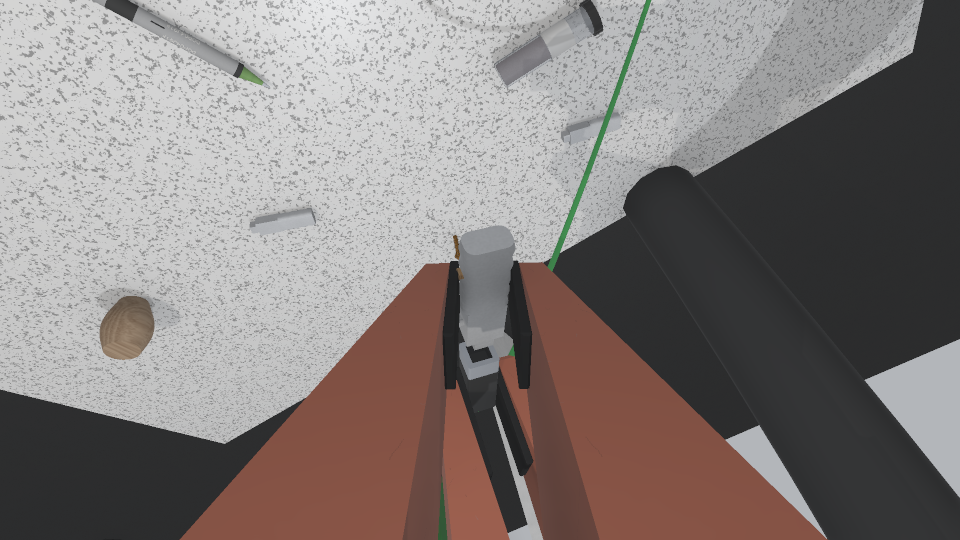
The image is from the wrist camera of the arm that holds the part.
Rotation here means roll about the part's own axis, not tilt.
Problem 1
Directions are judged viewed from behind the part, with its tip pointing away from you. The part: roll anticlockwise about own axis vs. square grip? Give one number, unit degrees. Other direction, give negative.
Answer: 19

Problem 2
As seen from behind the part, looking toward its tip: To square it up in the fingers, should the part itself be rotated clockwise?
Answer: Yes
